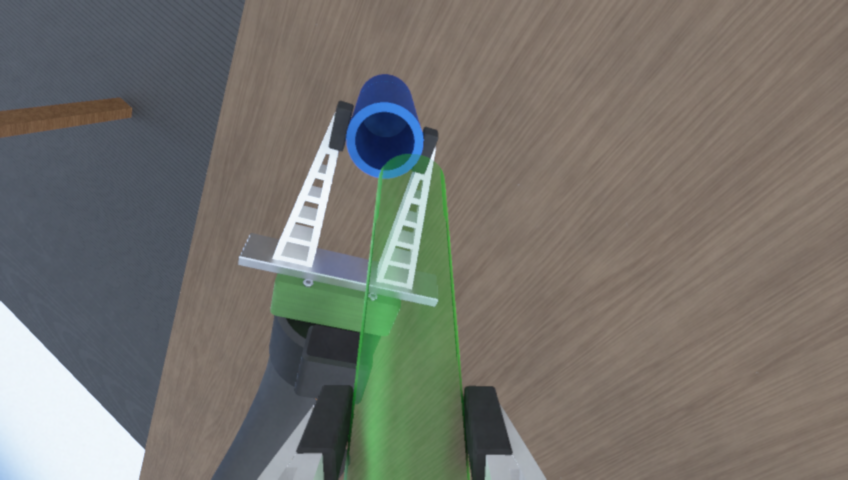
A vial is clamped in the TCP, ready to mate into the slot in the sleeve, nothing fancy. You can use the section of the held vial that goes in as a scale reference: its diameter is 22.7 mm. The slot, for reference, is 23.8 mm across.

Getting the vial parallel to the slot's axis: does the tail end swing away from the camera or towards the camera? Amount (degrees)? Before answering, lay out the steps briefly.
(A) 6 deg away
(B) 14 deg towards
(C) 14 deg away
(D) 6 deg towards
If it were straight, the vial would be seen about 21° from end-on
It's seen about 35° from end-on
Its tail end leans 35 - 21 = 14° away from the camera, so its tip points towards the camera
Final answer: B
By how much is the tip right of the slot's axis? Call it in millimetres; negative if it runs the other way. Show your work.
Tip at [411, 181], slot at [385, 142]
Gap along the axis ≈ 30.9 mm
Pushed straight in, it lands at [407, 154]
Its miss has a component of 21.9 px right
Scale that way ≈ 2.49 px/mm
Offset = 21.9 / 2.49 = 8.8 mm
Final answer: 8.8
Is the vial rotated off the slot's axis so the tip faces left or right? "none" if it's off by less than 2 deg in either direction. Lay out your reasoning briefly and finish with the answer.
Tip at [411, 181]
50 mm back along its center line: [410, 292]
If it were straight, that would be at [422, 254]
The difference has a component of 14.1 px left
At about 4.02 px/mm, that's 14.1 / 4.02 = 3.5 mm
Its tail end leans asin(3.5 / 50) = 4° that way, so its tip points right
Final answer: Right
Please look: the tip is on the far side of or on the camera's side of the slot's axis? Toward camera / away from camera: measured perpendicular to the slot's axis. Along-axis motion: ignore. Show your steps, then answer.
Tip at [411, 181], slot at [385, 142]
Gap along the axis ≈ 30.9 mm
Pushed straight in, it lands at [407, 154]
Its miss has a component of 13.6 px away from the camera
Scale that way ≈ 2.45 px/mm
Offset = 13.6 / 2.45 = 5.6 mm
Final answer: Far side
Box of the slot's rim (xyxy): [355, 111, 414, 170]
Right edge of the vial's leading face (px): [441, 180]
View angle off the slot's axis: 15 deg
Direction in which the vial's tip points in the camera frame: [-0.01, -0.67, 0.74]
